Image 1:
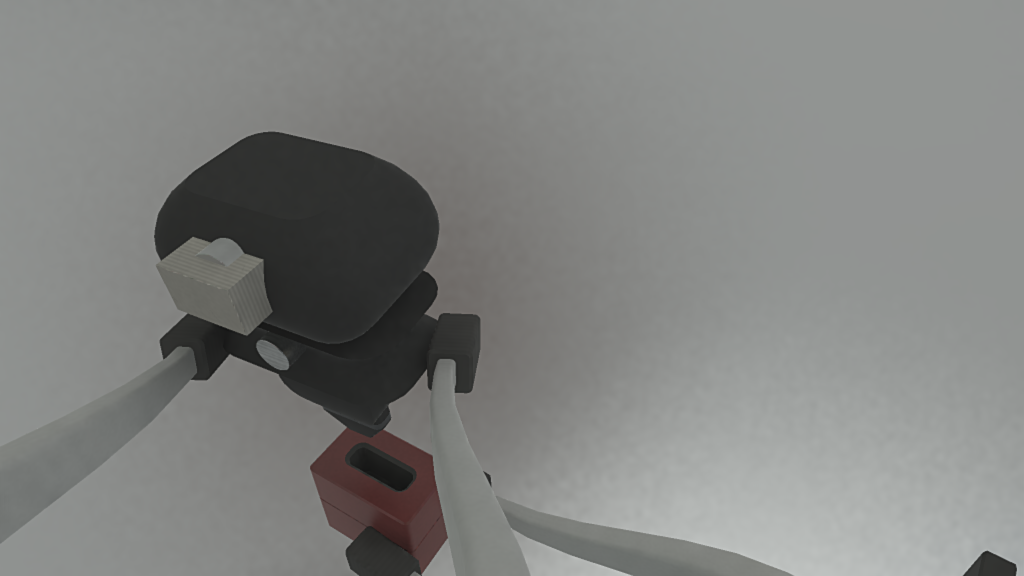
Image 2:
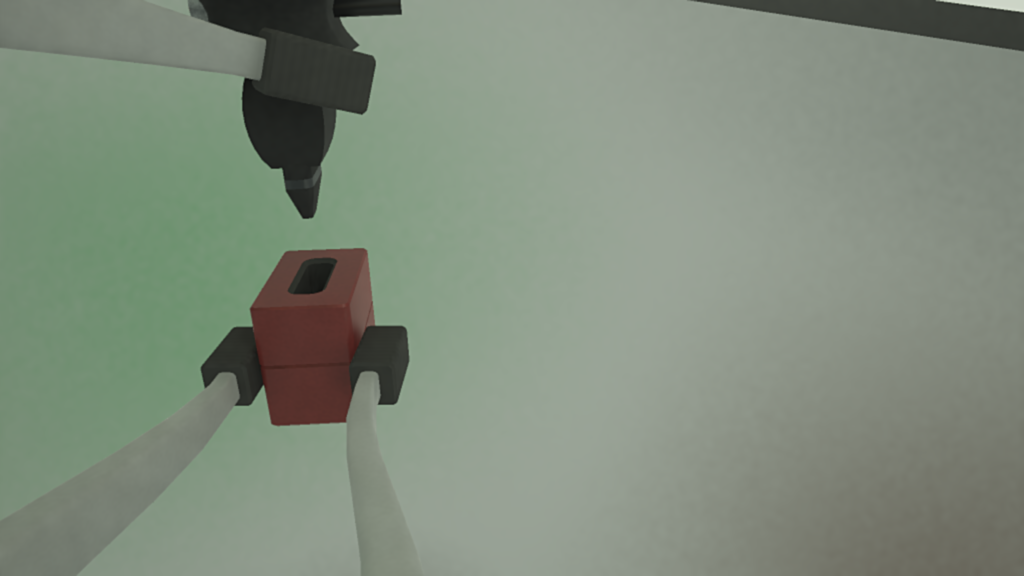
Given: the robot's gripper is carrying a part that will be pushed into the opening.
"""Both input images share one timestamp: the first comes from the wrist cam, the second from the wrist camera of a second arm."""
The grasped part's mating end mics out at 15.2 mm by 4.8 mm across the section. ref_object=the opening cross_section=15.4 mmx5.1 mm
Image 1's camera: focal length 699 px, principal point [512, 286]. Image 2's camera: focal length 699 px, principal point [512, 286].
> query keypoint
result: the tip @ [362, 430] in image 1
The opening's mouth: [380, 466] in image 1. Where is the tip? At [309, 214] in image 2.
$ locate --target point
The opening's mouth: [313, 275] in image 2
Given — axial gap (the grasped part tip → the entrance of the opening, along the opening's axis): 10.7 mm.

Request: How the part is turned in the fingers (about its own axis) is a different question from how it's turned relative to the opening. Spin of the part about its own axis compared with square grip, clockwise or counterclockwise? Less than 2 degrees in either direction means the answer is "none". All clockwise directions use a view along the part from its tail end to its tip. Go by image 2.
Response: clockwise

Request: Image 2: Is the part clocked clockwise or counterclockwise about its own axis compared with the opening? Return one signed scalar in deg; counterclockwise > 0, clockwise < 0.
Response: 4

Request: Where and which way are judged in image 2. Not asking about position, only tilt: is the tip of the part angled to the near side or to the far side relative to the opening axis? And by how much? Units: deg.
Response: near side, 3 degrees

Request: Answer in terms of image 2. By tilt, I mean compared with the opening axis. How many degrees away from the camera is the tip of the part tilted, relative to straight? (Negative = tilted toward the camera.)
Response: -3°

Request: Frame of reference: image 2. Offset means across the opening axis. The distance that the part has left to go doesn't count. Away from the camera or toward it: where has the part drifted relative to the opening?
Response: Away from it

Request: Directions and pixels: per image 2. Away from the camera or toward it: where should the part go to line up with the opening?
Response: Toward it
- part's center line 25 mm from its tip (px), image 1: [336, 347]
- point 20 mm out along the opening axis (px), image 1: [367, 408]
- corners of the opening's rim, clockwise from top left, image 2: [308, 259], [334, 258], [319, 291], [290, 293]
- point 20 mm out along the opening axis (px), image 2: [298, 168]
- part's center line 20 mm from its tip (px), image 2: [292, 101]
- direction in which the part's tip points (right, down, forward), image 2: [0.04, 0.93, 0.37]
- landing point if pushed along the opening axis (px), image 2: [317, 268]
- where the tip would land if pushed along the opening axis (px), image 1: [369, 460]

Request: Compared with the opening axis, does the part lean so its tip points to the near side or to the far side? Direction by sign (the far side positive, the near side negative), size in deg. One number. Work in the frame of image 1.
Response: -1

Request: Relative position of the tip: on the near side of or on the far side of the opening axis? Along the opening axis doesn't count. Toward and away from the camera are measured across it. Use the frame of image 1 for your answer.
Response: far side
